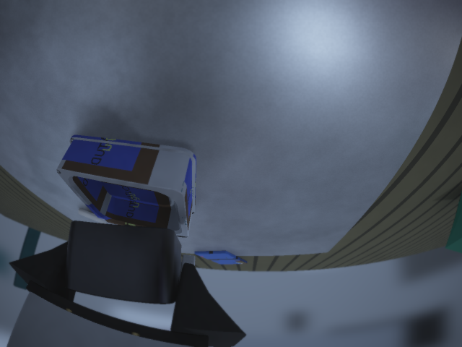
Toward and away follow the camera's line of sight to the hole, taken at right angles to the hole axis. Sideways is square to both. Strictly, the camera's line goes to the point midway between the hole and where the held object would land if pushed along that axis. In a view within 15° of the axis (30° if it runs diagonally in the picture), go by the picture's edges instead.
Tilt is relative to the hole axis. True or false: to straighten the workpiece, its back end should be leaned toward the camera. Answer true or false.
true
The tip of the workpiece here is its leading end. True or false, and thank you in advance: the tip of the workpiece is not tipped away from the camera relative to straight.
True
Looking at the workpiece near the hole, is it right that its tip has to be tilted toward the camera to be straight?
No
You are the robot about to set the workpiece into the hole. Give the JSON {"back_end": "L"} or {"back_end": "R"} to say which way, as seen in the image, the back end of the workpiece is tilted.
{"back_end": "R"}
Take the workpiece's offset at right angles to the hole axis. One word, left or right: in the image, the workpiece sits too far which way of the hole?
right
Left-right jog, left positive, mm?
6 mm
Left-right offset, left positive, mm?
-6 mm
